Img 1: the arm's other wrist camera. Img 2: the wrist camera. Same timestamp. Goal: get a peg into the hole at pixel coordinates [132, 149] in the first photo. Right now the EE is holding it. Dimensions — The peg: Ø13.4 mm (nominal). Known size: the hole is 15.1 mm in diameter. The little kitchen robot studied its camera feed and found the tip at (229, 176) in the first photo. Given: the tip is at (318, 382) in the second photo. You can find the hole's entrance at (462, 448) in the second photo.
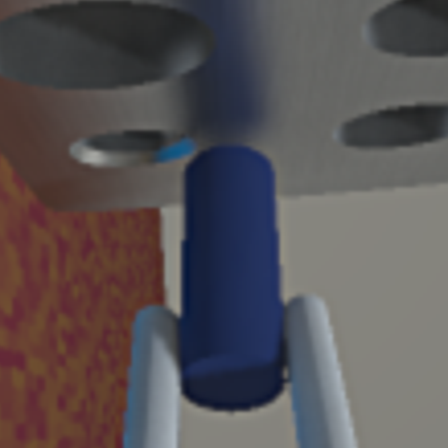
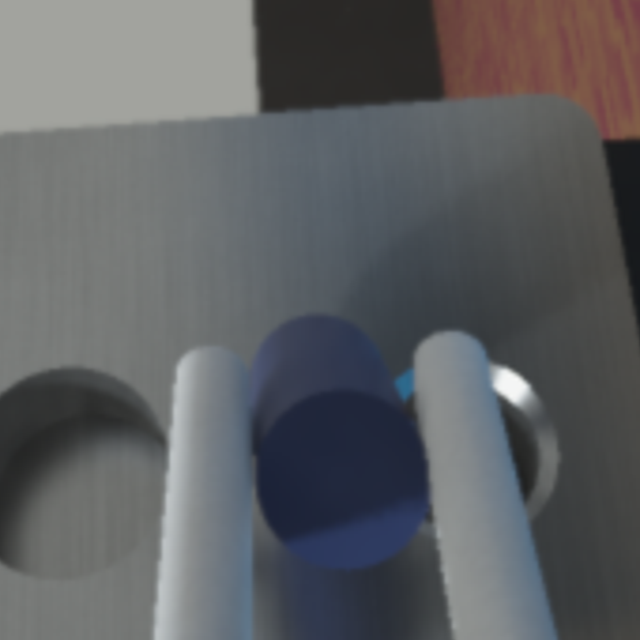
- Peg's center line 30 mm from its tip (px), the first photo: (231, 343)
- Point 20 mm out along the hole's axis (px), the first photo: (140, 287)
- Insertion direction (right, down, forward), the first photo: [-0.05, -0.94, 0.34]
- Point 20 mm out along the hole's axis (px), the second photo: (471, 379)
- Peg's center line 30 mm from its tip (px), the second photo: (338, 458)
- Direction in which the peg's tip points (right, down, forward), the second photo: [0.04, 0.04, 1.00]
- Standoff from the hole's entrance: 4 mm
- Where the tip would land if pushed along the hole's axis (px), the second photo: (319, 394)
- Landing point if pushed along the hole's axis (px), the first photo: (227, 153)
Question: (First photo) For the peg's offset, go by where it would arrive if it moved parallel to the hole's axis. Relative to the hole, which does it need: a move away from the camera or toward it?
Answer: toward
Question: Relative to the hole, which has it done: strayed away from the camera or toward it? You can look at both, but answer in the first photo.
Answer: away
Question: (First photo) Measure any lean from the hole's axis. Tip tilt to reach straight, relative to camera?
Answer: 30° toward the camera.
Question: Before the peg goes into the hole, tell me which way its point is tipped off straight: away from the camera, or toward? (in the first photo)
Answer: Away
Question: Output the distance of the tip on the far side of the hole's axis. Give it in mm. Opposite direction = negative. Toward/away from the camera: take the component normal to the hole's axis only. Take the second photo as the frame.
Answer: 5
